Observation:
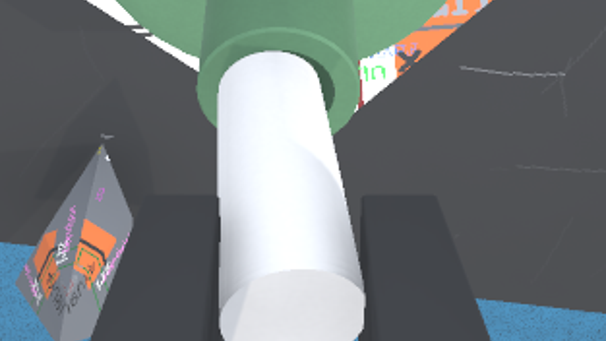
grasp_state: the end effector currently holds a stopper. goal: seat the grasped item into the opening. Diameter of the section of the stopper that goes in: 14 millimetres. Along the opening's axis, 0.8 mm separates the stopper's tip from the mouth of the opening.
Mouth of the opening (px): [278, 93]
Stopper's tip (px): [269, 90]
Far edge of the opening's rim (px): [277, 134]
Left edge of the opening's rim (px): [222, 92]
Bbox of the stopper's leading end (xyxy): [218, 51, 319, 127]
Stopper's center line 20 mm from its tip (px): [283, 216]
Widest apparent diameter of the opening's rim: 112 px
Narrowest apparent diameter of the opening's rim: 84 px
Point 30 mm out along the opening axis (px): [275, 297]
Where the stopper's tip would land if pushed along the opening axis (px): [269, 86]
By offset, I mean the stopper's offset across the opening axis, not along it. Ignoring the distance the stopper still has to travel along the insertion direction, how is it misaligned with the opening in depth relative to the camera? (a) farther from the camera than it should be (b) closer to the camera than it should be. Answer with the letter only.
b
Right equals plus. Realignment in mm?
1.2 mm
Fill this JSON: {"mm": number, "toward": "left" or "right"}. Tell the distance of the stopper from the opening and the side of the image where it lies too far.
{"mm": 1.2, "toward": "left"}
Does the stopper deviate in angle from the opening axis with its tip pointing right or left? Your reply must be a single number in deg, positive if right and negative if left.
-5.4
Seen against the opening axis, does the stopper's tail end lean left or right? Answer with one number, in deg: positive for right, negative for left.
5.4
